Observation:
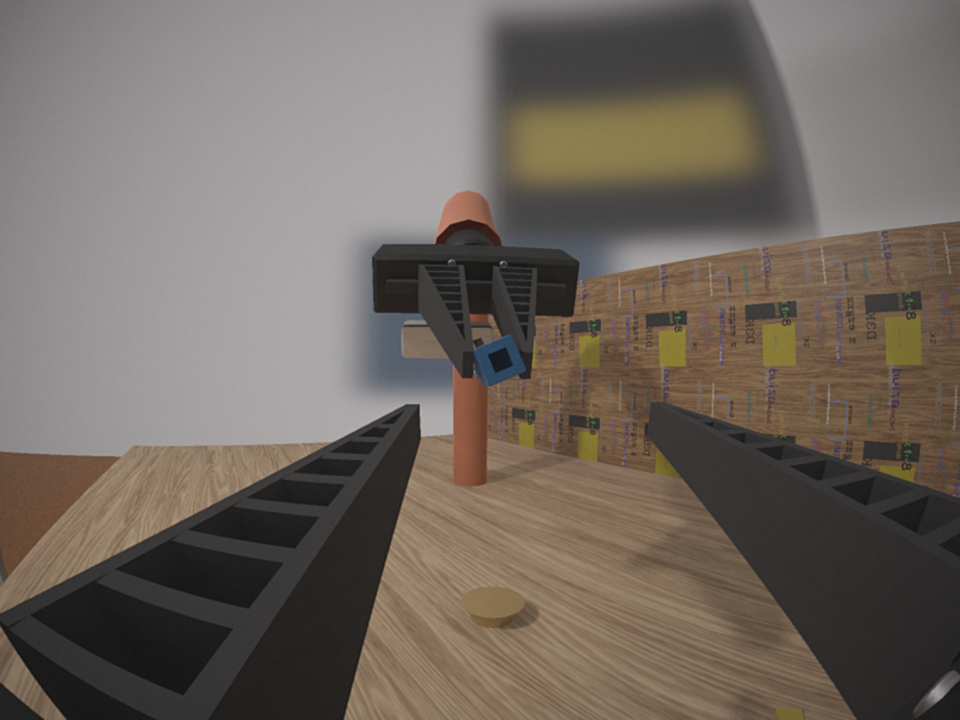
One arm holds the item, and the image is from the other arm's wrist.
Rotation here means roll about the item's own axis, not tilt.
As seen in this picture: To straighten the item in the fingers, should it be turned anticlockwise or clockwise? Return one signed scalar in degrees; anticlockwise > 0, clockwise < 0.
-23
